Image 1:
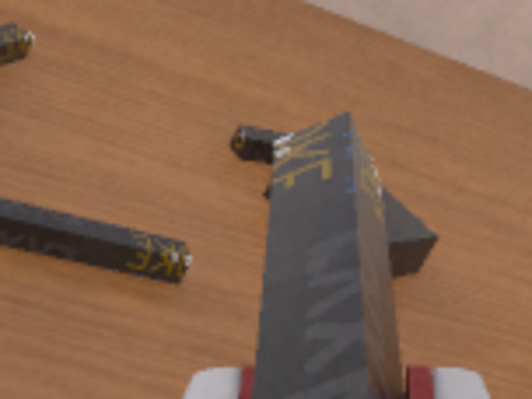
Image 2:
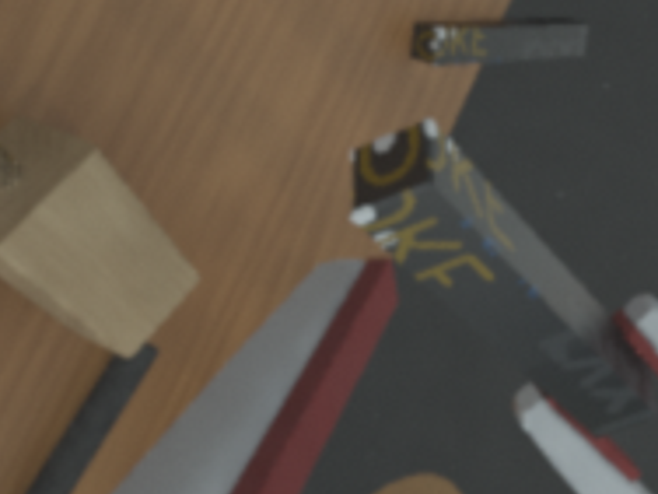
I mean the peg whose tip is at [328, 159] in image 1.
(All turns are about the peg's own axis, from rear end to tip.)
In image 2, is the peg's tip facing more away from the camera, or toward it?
toward
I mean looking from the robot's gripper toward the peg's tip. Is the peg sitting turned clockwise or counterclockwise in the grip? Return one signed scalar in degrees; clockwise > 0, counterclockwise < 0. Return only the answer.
-23
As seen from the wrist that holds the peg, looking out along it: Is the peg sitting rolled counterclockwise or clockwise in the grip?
counterclockwise
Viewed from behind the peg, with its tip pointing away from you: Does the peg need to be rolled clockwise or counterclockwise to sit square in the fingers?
clockwise
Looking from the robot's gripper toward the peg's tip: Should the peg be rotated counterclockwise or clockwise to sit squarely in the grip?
clockwise
